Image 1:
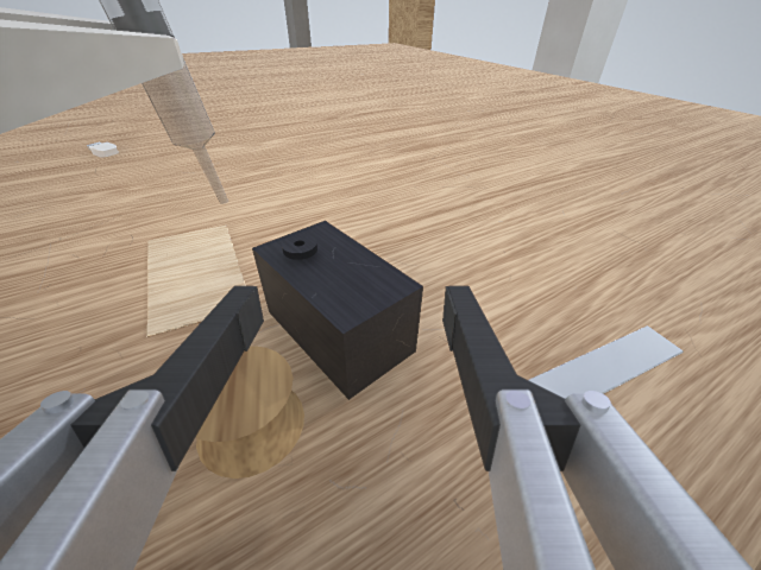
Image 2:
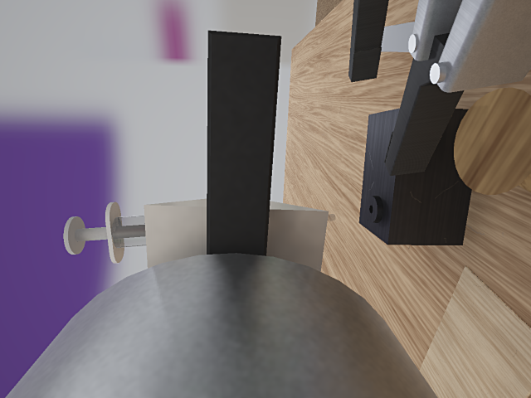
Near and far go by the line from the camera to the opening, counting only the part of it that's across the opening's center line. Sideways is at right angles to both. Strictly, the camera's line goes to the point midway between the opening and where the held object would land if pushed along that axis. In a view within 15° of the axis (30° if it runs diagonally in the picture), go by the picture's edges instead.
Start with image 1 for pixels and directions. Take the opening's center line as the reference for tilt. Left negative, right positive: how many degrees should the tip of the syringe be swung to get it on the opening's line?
-8°
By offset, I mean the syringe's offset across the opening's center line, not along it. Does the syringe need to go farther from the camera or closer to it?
Farther from the camera, by 11.7 mm.
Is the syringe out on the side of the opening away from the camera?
No
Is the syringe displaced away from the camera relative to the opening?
No
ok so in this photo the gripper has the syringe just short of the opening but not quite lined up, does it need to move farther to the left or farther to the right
farther to the right
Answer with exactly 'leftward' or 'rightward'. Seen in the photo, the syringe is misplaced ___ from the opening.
leftward
